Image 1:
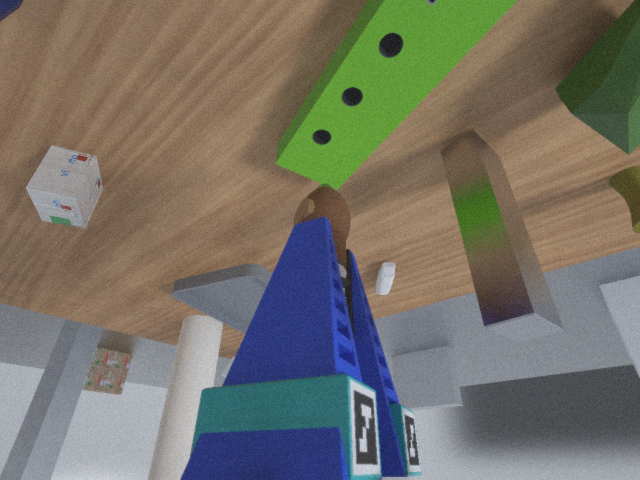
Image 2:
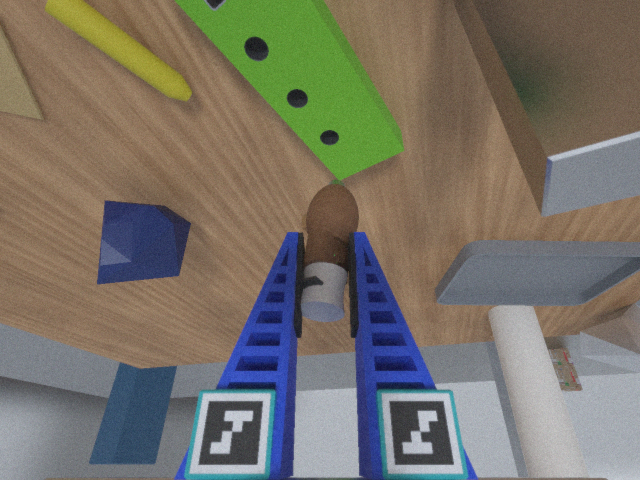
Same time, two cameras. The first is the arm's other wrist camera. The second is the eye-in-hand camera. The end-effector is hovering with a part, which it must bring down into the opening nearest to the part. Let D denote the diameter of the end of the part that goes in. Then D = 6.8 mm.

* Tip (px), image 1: (325, 189)
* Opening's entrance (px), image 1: (321, 137)
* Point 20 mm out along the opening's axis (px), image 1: (321, 170)
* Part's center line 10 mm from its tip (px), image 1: (324, 207)
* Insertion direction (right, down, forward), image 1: [0.00, -0.85, 0.53]
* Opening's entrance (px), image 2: (329, 137)
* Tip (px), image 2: (336, 185)
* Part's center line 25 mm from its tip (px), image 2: (330, 236)
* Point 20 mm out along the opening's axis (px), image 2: (329, 171)
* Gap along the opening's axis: 28.3 mm
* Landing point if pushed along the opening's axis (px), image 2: (335, 137)
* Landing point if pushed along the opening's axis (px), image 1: (325, 141)
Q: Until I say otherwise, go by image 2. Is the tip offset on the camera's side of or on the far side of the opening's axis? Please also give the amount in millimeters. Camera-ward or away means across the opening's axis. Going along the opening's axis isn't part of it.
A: 0.3 mm to the camera's side
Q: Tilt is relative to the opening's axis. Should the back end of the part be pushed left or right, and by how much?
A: Right, 6°
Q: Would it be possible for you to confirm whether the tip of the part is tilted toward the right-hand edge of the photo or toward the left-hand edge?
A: It is tilted toward the right-hand edge.
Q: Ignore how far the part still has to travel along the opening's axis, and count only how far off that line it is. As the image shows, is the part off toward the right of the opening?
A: Yes
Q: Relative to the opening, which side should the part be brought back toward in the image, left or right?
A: Left
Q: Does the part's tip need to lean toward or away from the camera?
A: It needs to lean toward the camera.
